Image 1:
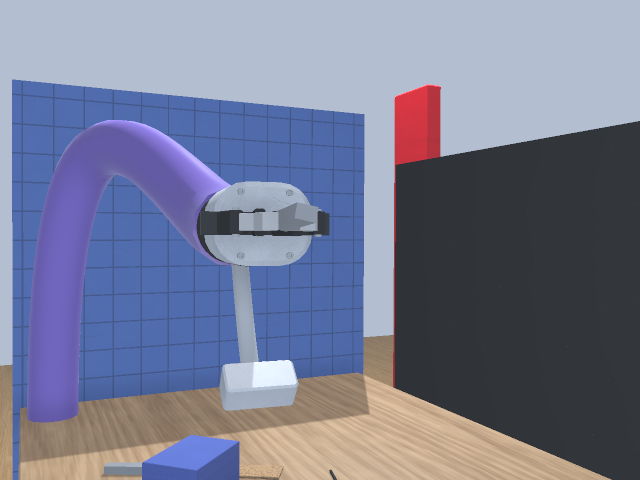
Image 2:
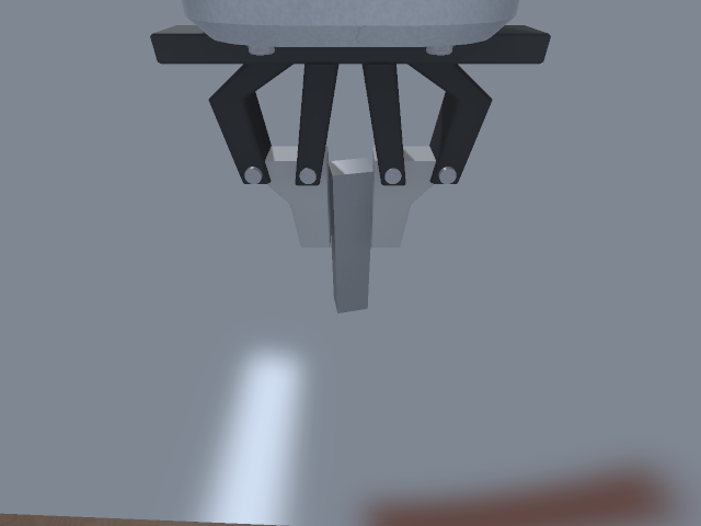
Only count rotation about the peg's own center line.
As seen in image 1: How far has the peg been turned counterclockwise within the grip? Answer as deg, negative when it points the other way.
-12
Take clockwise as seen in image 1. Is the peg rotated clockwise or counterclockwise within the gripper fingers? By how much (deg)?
clockwise, 12°
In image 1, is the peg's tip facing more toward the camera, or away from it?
toward
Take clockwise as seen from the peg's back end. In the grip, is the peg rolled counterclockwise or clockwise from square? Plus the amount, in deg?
counterclockwise, 12°
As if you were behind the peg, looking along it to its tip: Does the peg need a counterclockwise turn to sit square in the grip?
no
